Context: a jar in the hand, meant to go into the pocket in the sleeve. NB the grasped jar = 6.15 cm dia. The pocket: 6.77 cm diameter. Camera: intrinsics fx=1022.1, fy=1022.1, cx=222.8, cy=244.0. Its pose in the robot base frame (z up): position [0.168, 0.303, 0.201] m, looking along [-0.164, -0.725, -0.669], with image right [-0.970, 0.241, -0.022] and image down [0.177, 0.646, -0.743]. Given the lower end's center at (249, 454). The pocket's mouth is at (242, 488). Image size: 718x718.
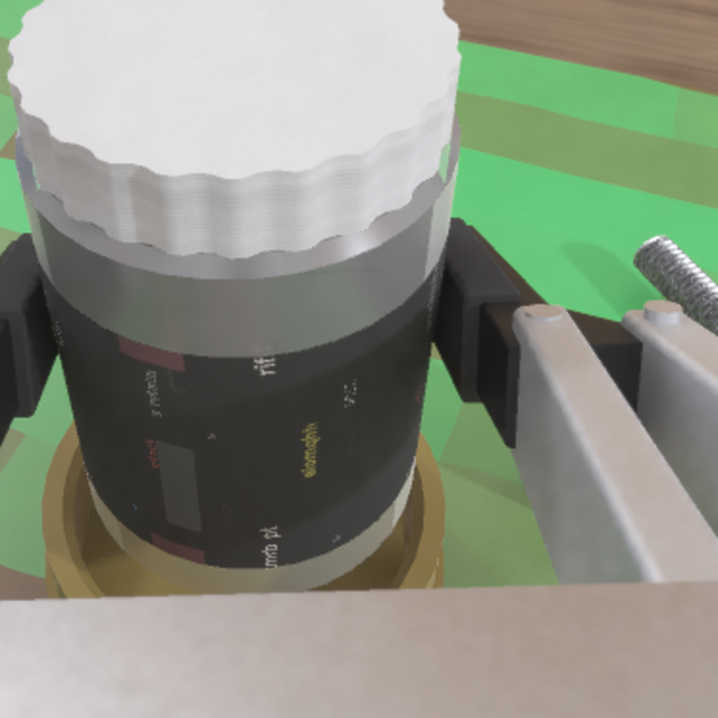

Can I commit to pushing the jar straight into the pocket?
Yes. It's lined up and straight, so push it straight in.

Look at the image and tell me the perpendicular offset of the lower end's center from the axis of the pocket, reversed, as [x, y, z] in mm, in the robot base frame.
[1.3, -0.9, 0.0]

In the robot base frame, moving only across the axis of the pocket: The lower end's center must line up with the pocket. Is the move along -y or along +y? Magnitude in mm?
-y, 1 mm

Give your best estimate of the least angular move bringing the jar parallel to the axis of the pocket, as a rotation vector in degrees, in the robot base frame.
[1, -1, 0]
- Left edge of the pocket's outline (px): (73, 489)
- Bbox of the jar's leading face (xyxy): [99, 342, 401, 593]
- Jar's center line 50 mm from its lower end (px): (241, 267)
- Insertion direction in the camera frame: [0.02, 0.74, 0.67]
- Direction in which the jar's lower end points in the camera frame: [0.04, 0.73, 0.68]
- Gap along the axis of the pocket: 12 mm
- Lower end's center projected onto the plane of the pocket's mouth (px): (250, 490)
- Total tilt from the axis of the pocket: 1°
